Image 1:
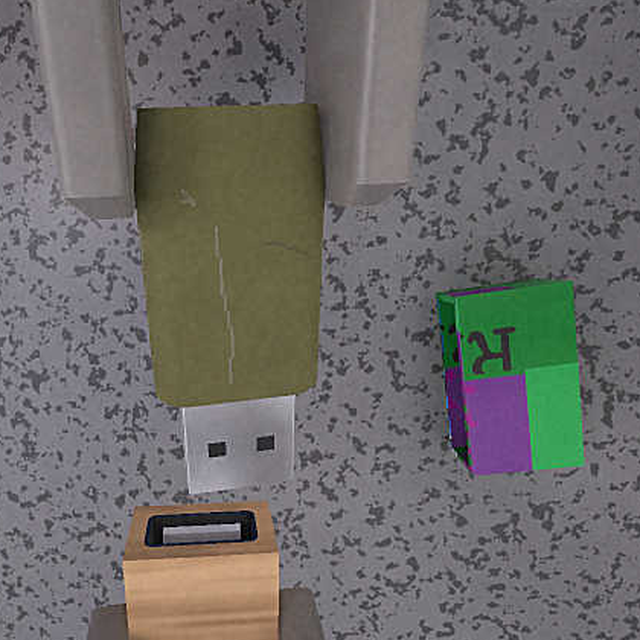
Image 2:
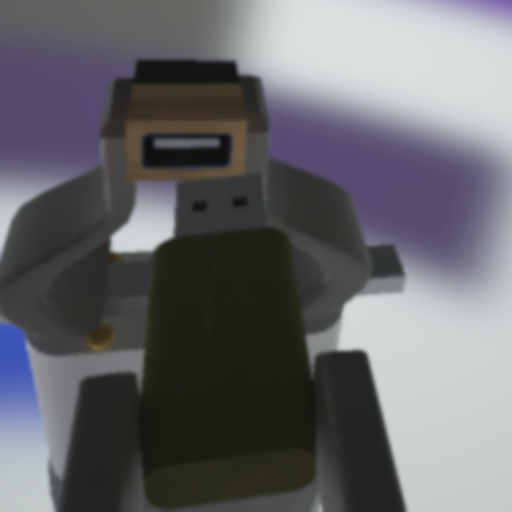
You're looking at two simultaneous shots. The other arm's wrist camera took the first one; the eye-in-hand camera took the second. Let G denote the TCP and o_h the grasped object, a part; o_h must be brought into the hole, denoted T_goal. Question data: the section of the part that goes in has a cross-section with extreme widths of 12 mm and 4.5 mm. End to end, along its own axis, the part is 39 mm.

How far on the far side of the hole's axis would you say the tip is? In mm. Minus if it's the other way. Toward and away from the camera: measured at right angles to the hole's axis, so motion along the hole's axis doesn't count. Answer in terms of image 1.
-1.5
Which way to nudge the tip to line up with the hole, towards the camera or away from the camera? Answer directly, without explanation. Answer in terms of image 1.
away
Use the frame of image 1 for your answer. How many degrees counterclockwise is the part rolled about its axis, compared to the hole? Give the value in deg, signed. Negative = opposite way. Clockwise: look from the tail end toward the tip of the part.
7
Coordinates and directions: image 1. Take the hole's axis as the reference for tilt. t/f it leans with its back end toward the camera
true
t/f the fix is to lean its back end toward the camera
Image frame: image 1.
false
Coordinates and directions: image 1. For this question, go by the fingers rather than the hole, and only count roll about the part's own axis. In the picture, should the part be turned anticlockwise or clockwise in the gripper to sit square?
clockwise
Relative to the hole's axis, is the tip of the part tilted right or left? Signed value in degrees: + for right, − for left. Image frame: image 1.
1
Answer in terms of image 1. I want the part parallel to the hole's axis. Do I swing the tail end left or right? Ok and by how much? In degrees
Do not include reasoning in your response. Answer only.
right, 1°
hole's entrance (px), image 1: [201, 528]
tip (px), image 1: [238, 476]
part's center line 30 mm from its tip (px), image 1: [230, 214]
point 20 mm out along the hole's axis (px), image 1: [195, 374]
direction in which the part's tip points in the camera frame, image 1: [0.03, 0.92, 0.39]
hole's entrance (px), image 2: [186, 151]
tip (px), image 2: [220, 188]
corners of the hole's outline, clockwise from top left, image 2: [143, 136], [229, 135], [228, 165], [143, 166]
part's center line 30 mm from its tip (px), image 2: [227, 385]
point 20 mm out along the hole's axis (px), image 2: [187, 234]
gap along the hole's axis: 7.9 mm
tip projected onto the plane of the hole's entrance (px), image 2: [217, 159]
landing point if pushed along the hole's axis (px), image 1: [239, 534]
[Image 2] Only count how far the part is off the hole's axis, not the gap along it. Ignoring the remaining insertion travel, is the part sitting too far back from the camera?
Yes.
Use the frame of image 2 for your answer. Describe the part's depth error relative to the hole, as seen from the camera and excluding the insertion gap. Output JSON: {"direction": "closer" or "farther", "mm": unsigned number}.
{"direction": "farther", "mm": 1.9}
